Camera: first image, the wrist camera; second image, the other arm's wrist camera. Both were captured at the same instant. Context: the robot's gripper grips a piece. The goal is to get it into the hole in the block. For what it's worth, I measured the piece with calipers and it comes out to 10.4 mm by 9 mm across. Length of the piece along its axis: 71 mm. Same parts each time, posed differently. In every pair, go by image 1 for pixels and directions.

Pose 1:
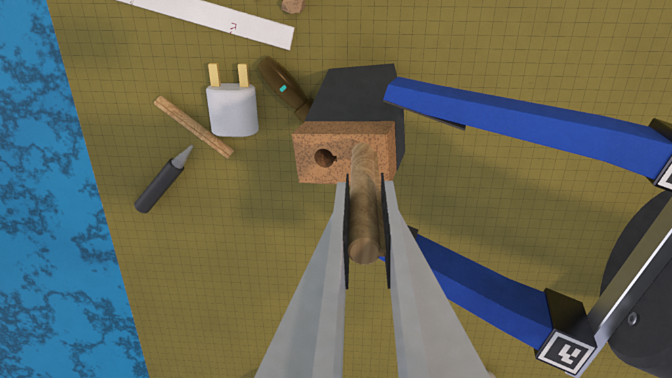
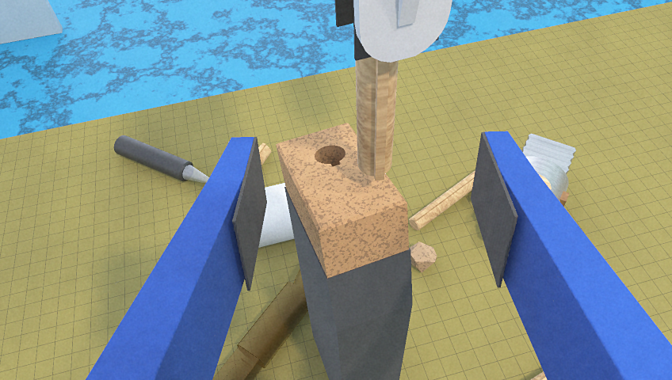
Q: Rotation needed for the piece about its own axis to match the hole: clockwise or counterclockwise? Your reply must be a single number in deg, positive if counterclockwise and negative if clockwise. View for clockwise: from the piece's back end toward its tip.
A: 10.9
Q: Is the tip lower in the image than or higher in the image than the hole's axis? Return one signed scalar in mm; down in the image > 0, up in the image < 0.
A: -8.4
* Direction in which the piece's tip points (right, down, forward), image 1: [0.04, -0.45, 0.89]
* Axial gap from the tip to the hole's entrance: 7.6 mm

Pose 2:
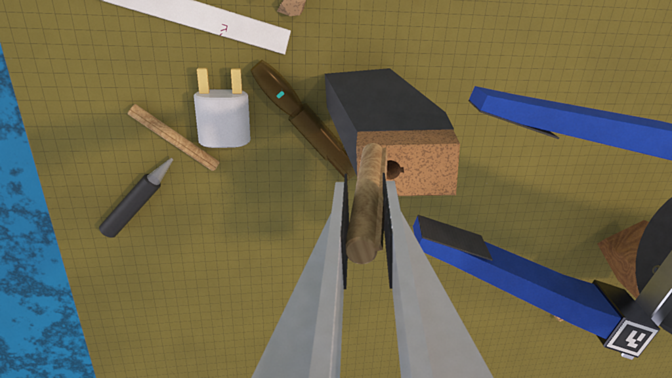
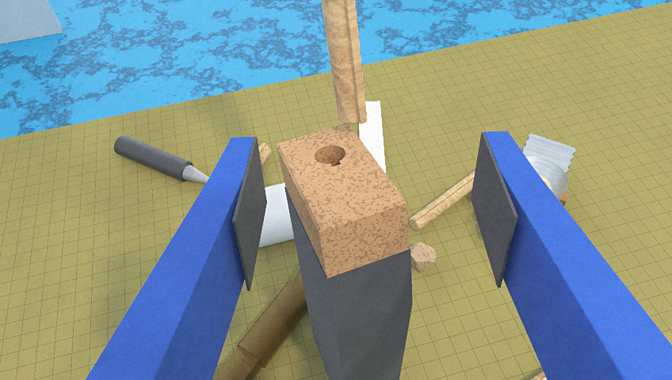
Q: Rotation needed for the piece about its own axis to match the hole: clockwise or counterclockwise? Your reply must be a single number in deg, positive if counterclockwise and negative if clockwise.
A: -14.9
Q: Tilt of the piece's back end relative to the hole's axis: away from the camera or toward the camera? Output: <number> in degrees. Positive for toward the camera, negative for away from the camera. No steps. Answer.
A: 0.3
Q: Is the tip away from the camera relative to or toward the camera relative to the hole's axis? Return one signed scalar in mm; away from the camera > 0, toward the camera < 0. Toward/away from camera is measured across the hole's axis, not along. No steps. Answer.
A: -10.9
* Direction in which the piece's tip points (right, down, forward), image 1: [0.11, -0.45, 0.89]
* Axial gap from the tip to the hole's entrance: 5.6 mm

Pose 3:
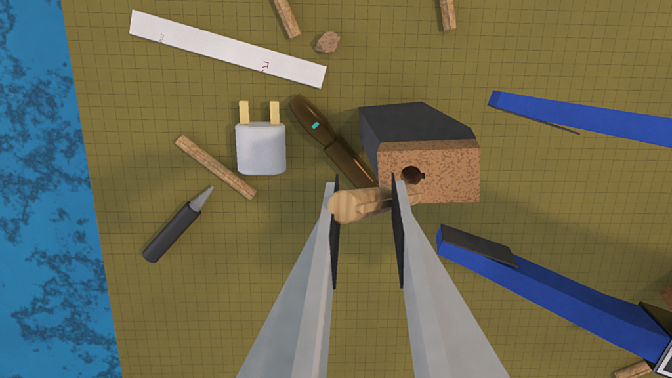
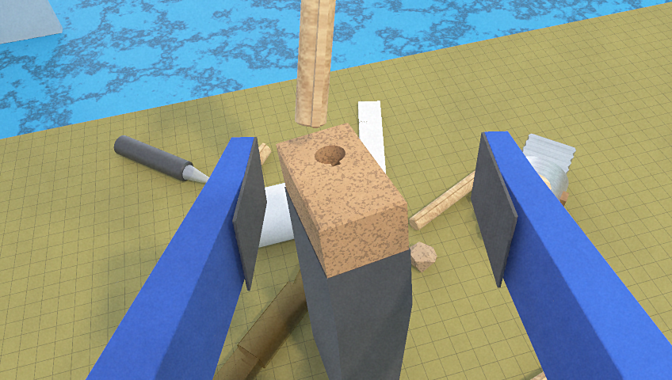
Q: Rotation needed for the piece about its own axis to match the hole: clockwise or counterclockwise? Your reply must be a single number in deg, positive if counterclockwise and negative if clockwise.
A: 2.6
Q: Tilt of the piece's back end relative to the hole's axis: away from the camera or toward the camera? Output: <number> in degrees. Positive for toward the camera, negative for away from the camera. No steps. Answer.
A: 15.7
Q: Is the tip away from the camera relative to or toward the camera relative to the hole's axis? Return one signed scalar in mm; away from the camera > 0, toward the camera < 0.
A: 4.2
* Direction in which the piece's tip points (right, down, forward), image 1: [0.41, -0.03, 0.91]
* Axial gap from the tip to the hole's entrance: 12.5 mm

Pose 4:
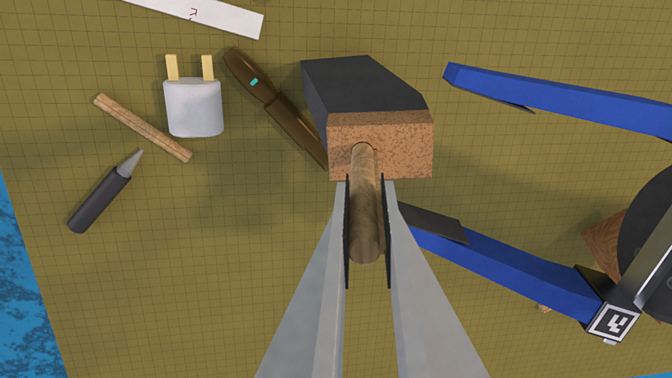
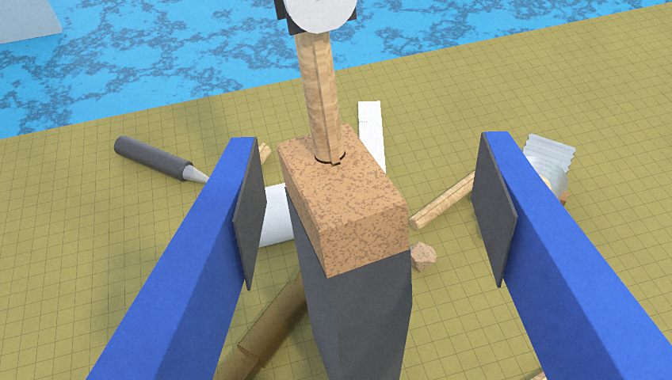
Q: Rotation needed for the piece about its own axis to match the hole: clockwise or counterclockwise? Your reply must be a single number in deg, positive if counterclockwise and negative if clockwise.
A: 0.0
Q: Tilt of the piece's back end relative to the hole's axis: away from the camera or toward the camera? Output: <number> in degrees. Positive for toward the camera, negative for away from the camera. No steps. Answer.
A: 0.0
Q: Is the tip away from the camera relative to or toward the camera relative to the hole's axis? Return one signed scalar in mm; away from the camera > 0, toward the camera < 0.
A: 0.0
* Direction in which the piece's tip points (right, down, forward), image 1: [0.04, -0.45, 0.89]
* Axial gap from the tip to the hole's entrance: 0.1 mm

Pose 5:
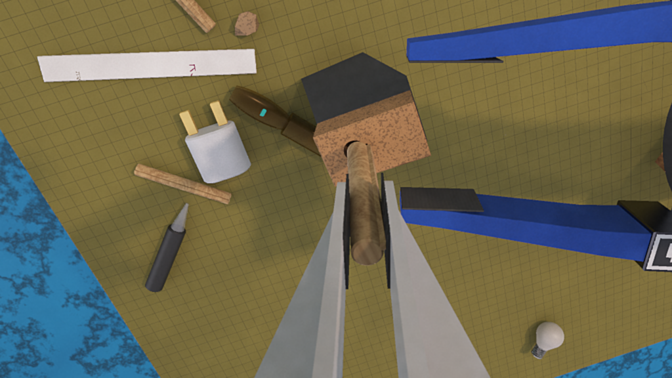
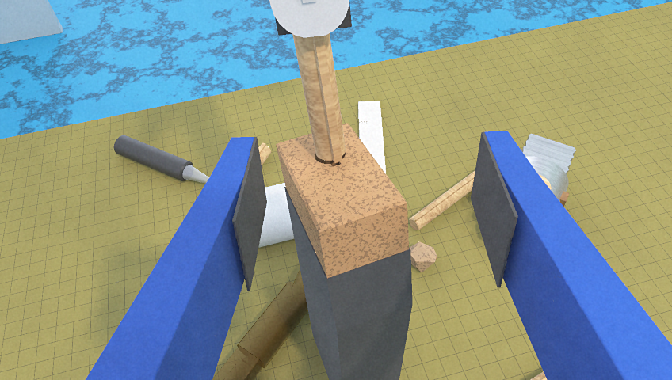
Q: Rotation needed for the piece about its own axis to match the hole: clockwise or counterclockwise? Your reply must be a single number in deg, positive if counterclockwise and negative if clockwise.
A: -3.2
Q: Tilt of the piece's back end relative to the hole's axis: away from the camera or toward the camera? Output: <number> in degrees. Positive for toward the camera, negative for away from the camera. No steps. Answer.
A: -0.1
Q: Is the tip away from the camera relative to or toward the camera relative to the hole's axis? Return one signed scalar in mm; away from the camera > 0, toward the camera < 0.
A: -0.7
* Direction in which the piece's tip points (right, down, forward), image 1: [0.00, -0.46, 0.89]
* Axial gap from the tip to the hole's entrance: 1.8 mm
